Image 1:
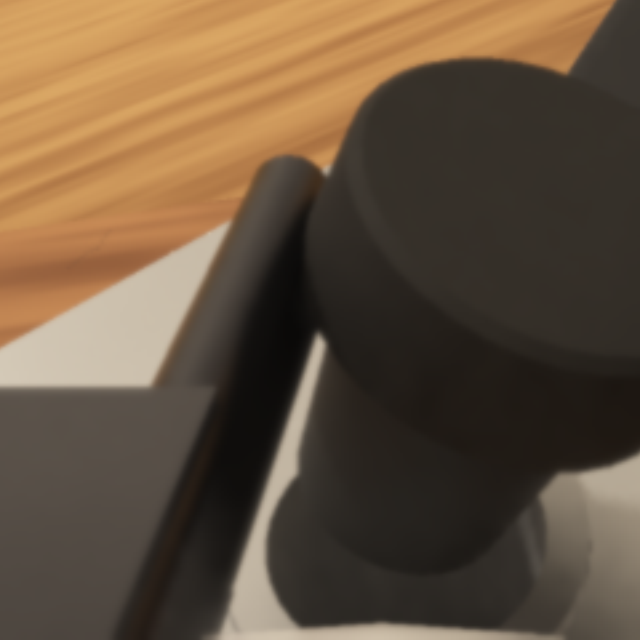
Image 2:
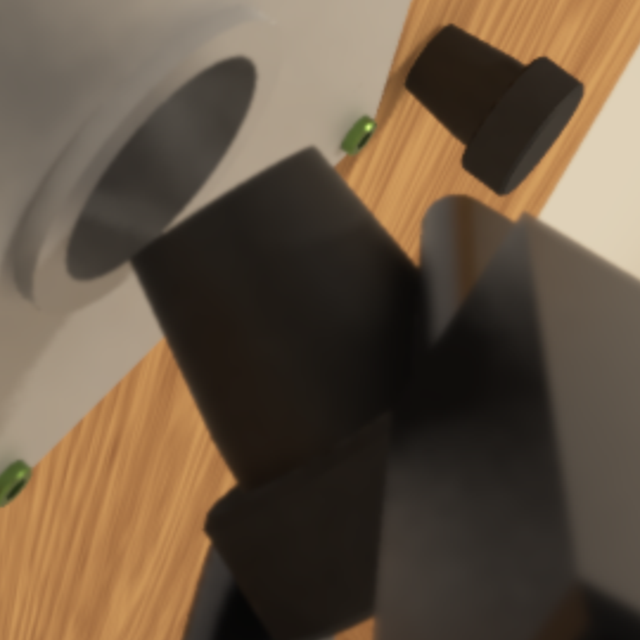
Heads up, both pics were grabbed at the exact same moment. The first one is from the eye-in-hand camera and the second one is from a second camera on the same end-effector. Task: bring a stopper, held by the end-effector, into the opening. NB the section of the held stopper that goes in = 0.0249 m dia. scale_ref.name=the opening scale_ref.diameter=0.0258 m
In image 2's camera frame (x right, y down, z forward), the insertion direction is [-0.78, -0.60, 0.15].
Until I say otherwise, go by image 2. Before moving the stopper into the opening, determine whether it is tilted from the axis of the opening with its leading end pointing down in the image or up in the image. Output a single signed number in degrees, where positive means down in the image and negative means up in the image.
-19

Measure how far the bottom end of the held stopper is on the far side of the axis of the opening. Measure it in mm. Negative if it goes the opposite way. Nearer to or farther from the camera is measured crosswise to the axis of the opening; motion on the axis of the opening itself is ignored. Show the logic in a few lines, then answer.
Image 2: leading end at (223, 203), opening at (165, 170)
Image 1: leading end at (403, 478), opening at (407, 535)
Let g be the gap along the axis, d the offset away from image 2's camera, and s the offset downward in image 2
s ≈ -0.9 mm
In image 2 it looks 6.1 mm out along the axis: 0.95 g + 0.31 d = 6.1
In image 1 it looks 4.9 mm out along the axis: 0.58 g + 0.71 d - 0.4 s = 4.9
Solving: g = 5.9 mm, d = 1.6 mm
=> 1.6

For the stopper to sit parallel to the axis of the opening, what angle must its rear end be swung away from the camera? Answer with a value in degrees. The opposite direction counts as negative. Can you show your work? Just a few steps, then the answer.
If it were straight, the stopper would be seen about 75° from end-on
It's seen about 86° from end-on
Its rear end leans 86 - 75 = 11° farther from the camera, so its leading end points closer to the camera
=> -11
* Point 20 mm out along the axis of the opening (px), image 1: (397, 392)
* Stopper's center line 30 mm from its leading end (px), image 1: (527, 252)
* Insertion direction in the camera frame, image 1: [-0.03, 0.80, 0.60]
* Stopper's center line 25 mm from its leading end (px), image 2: (369, 431)
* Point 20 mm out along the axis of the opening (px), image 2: (333, 303)
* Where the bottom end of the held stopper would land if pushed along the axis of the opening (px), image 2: (175, 166)
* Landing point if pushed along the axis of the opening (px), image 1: (406, 518)
